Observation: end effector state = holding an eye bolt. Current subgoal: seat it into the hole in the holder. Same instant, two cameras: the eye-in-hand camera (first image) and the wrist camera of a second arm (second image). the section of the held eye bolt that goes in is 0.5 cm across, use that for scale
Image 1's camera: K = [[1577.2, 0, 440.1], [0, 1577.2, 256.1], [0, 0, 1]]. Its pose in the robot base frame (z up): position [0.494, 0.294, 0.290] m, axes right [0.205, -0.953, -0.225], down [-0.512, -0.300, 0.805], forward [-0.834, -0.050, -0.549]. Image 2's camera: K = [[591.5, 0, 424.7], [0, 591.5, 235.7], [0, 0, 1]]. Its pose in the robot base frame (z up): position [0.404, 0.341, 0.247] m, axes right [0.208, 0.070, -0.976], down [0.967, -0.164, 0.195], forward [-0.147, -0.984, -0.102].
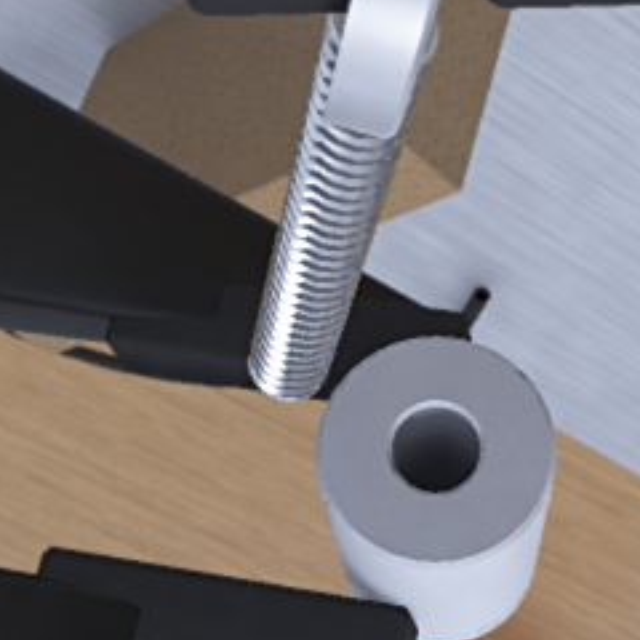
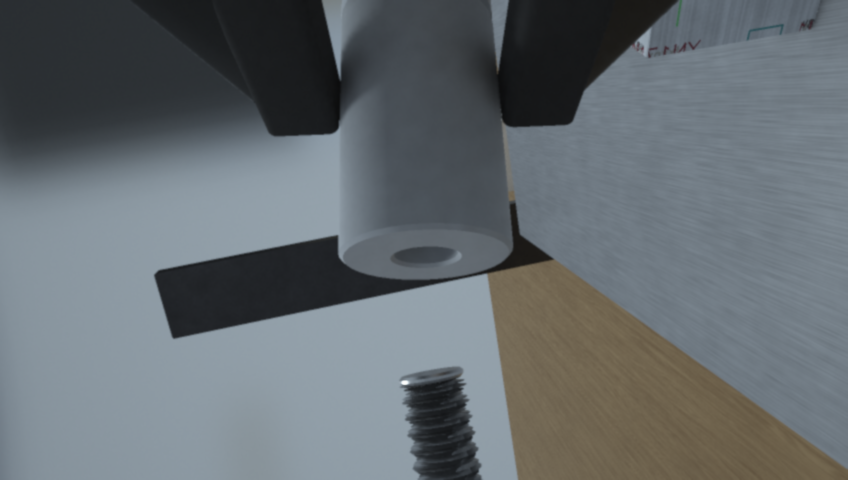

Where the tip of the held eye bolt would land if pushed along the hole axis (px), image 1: (304, 424)
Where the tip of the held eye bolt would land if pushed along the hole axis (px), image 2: (424, 223)
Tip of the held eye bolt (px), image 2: (430, 372)
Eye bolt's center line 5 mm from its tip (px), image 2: (442, 441)
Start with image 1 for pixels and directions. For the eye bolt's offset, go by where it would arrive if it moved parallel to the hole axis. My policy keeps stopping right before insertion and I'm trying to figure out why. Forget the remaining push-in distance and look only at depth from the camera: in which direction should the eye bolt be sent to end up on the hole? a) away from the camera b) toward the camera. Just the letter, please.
b
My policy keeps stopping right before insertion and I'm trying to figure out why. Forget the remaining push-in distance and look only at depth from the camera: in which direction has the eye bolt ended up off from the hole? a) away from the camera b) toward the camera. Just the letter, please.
a
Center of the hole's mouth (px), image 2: (425, 257)
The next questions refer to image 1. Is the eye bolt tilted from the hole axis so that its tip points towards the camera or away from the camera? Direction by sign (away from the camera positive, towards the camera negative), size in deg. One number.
-3.6
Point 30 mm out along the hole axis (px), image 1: (429, 274)
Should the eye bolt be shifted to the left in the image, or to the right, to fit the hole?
It should be shifted to the right.
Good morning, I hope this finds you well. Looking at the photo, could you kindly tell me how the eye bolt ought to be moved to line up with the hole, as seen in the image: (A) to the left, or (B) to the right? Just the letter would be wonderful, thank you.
B
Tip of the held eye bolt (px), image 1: (287, 366)
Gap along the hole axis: 11.6 mm
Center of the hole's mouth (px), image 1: (435, 447)
